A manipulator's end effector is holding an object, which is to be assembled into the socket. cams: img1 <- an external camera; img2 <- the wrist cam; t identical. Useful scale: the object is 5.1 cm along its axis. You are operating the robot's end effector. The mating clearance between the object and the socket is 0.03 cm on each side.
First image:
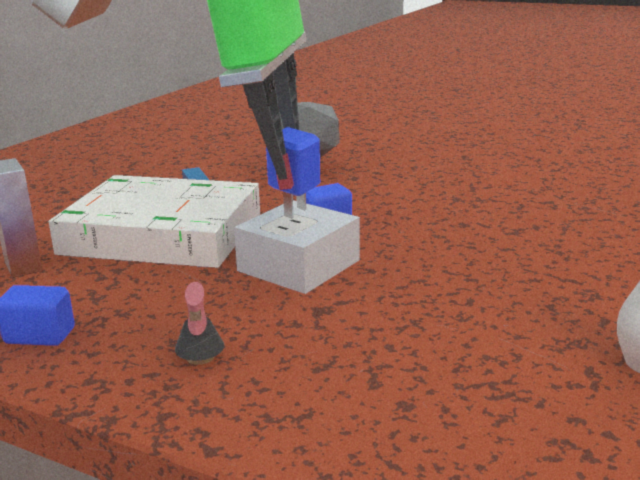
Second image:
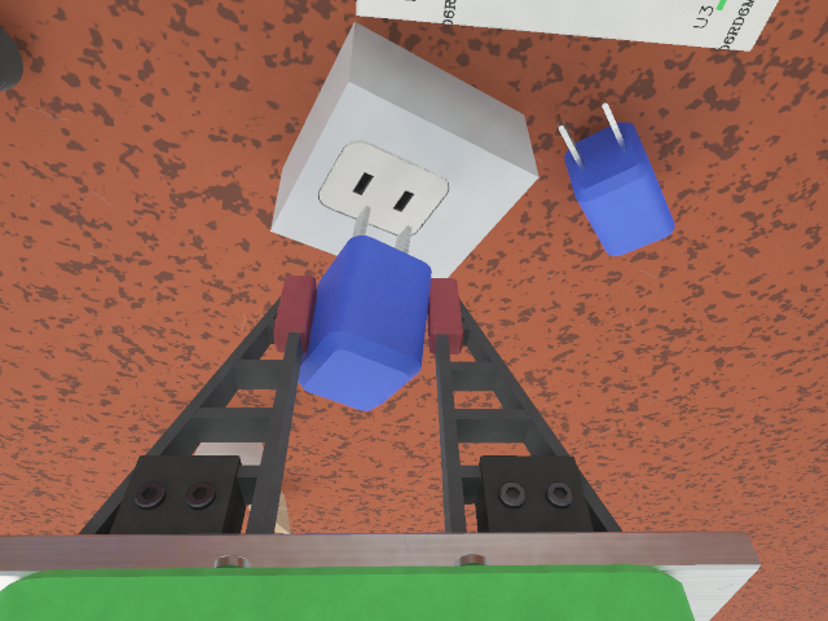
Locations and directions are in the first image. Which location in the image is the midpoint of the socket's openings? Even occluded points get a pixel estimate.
(289, 224)
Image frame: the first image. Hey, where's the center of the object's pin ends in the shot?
(295, 213)
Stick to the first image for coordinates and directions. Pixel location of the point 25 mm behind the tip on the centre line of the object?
(293, 176)
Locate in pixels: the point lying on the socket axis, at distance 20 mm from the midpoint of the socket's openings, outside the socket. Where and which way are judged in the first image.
(287, 194)
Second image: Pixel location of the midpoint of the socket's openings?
(383, 192)
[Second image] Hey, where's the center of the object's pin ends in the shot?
(384, 222)
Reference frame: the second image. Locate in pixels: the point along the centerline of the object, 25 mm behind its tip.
(371, 291)
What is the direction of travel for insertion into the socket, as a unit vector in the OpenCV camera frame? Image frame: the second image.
[-0.03, -0.78, 0.63]
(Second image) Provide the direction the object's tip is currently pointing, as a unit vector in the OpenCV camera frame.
[0.09, -0.79, 0.61]
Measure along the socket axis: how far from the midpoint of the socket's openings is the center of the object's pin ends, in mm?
7.5 mm
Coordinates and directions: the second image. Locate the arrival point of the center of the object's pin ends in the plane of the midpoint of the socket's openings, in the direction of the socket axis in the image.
(384, 204)
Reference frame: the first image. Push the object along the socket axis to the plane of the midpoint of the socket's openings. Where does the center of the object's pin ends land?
(295, 224)
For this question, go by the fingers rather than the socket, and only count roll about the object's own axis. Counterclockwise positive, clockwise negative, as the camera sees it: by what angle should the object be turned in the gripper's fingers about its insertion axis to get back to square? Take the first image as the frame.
27°
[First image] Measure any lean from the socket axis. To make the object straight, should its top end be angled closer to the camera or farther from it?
It should be angled farther from the camera.
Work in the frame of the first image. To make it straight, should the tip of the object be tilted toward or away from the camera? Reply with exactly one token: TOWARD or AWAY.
TOWARD
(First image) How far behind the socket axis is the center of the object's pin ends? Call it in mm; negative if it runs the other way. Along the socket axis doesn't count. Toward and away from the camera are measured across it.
-0.5
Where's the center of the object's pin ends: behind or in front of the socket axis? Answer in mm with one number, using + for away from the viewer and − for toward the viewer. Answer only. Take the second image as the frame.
4.1
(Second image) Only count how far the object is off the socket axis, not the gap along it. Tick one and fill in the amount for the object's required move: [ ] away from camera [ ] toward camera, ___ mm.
Toward camera, 4.1 mm
